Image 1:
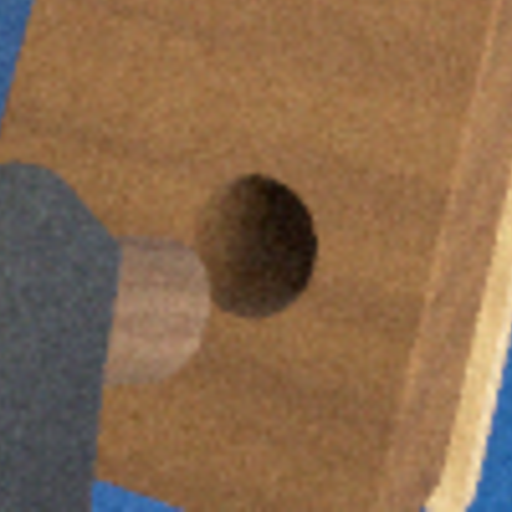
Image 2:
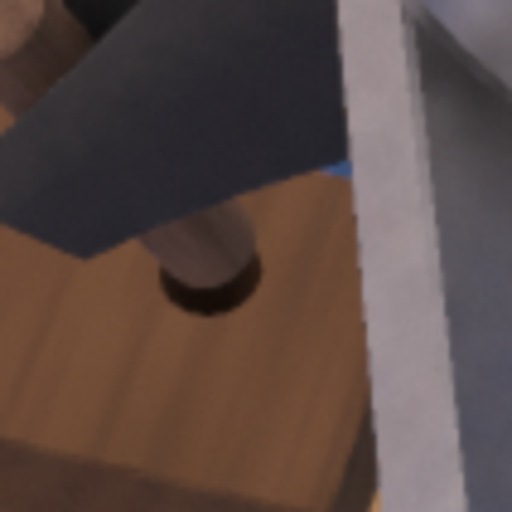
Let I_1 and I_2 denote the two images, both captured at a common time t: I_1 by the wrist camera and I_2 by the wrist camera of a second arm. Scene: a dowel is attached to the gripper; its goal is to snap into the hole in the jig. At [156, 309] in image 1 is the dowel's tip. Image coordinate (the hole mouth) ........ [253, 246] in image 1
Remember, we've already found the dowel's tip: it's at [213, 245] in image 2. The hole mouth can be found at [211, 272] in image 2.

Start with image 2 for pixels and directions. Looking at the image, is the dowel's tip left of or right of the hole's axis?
Right
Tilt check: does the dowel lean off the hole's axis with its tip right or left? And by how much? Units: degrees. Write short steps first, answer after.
Tip at [213, 245]
30 mm back along its center line: [54, 78]
If it were straight, that would be at [161, 29]
The difference has a component of 116.0 px left
At about 13.27 px/mm, that's 116.0 / 13.27 = 8.7 mm
Its rear end leans asin(8.7 / 30) = 17° that way, so its tip points right
So: Right, 17°
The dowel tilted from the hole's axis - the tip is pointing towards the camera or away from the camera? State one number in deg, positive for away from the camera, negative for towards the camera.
3
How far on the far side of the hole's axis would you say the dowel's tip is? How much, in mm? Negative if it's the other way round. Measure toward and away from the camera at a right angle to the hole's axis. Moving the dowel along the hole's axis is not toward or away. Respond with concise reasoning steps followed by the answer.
Image 2: tip at [213, 245], hole at [211, 272]
Image 1: tip at [156, 309], hole at [253, 246]
Let g be the gap along the axis, d the offset away from image 2's camera, and s the offset to the right in image 2
s ≈ 0.7 mm
In image 2 it looks 2.2 mm out along the axis: 0.55 g + 0.83 d = 2.2
In image 1 it looks 6.9 mm out along the axis: 0.45 g - 0.86 d + 0.25 s = 6.9
Solving: g = 8.8 mm, d = -3.2 mm
So: -3.2
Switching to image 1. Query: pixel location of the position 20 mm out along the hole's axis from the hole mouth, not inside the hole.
[115, 340]
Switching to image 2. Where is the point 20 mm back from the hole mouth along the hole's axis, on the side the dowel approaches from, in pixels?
[179, 142]
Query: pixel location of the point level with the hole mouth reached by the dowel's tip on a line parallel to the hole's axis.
[225, 299]
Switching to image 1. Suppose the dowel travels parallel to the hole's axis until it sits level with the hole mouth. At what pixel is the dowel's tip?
[213, 270]
